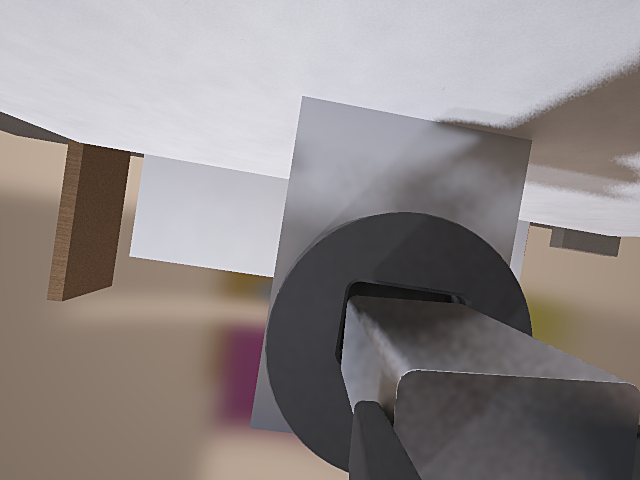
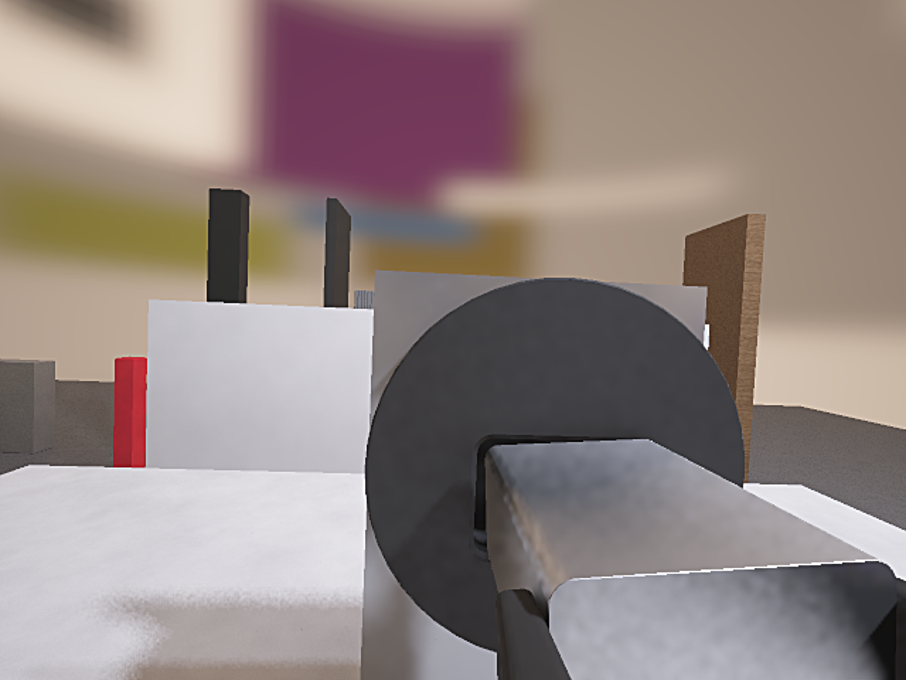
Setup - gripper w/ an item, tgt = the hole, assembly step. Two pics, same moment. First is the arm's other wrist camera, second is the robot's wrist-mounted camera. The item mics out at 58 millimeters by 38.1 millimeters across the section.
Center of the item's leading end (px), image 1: [405, 339]
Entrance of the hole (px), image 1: [404, 330]
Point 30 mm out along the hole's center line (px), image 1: [433, 358]
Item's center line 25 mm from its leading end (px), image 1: [429, 366]
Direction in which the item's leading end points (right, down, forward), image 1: [-0.06, -0.03, 1.00]
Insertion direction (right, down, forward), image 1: [-0.06, -0.03, 1.00]
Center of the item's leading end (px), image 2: [572, 498]
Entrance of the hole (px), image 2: [562, 499]
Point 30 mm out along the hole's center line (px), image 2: [600, 549]
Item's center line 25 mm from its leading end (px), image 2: [606, 540]
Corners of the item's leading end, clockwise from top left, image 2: [484, 445], [656, 438], [657, 550], [487, 560]
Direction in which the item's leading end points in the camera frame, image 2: [-0.06, -0.03, 1.00]
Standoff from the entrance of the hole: 5 mm
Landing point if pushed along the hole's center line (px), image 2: [566, 491]
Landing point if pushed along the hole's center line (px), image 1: [400, 335]

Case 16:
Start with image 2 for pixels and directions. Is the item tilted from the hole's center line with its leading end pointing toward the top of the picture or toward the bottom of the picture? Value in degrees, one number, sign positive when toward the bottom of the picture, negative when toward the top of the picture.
0

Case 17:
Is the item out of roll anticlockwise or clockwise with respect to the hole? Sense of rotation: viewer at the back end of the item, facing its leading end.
Anticlockwise

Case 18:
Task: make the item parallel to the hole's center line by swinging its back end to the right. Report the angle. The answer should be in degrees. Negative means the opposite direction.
0

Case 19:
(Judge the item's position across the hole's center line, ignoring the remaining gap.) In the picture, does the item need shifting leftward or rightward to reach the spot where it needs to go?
It needs shifting leftward.

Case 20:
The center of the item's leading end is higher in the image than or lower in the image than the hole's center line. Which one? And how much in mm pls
3 mm higher

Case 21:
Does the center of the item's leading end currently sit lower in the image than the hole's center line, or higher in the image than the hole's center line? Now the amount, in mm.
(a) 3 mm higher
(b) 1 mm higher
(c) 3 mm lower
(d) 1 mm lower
a
